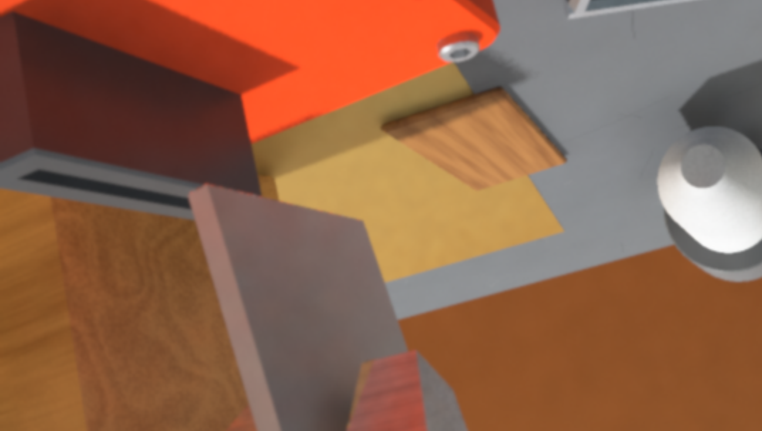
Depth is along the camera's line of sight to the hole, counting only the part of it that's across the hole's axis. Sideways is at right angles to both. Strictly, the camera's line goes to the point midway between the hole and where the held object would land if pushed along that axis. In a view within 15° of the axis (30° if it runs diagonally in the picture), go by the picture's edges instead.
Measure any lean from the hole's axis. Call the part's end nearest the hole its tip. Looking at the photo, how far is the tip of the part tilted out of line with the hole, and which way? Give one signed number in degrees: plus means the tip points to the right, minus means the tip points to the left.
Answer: -5°

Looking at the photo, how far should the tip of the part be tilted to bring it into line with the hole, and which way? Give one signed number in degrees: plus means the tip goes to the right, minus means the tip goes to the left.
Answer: 5°

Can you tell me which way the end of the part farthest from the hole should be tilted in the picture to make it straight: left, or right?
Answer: Left

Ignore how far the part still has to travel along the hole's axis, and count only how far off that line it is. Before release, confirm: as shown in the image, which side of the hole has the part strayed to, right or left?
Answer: Right

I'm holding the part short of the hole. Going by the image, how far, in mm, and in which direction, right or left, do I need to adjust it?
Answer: 13.7 mm, left

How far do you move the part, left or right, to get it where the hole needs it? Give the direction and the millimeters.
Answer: 13.7 mm left

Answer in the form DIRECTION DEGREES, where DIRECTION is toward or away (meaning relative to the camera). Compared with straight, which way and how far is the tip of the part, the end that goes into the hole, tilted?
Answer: away 5

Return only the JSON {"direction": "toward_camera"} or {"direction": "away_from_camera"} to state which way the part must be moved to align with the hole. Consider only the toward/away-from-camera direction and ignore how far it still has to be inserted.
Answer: {"direction": "away_from_camera"}

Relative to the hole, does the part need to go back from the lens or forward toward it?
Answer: Back from the lens, 11.2 mm.
